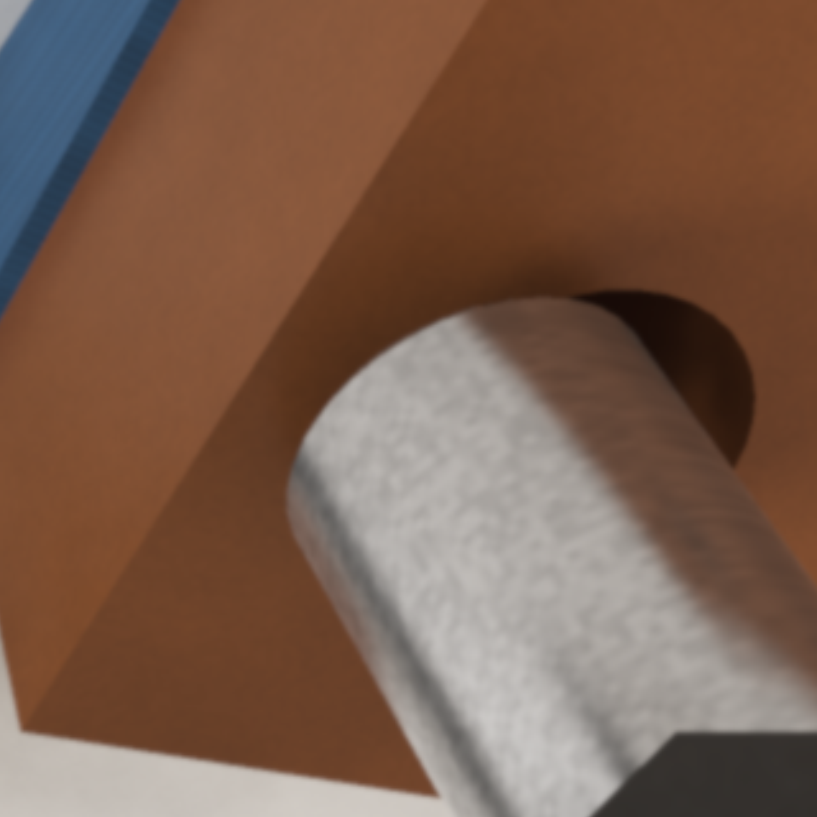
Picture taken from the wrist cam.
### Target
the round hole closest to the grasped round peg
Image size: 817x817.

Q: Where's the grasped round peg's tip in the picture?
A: [465, 430]
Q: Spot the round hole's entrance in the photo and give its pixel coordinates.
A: [587, 443]
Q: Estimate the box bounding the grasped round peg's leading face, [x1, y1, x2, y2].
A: [302, 301, 613, 547]
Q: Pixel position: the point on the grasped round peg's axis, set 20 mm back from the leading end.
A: [587, 621]
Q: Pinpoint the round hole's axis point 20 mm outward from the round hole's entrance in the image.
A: [677, 605]
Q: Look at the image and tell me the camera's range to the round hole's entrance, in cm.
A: 15.0 cm
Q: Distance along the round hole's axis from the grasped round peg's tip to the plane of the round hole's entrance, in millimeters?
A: 2.9 mm
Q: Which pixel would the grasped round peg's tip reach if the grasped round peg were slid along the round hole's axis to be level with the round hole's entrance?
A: [454, 408]
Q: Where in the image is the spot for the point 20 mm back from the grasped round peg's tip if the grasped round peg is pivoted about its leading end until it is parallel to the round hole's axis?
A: [550, 604]
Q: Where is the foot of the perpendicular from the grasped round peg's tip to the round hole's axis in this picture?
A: [599, 465]
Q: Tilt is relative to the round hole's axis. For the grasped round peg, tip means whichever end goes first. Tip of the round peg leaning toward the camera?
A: Yes
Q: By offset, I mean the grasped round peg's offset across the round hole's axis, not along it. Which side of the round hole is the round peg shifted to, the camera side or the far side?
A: The camera side, 9.8 mm.
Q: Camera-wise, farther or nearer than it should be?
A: Nearer
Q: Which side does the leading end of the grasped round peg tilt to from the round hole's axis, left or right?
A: left
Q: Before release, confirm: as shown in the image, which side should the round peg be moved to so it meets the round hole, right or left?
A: Right
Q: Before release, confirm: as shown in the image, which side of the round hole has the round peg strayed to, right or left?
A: Left
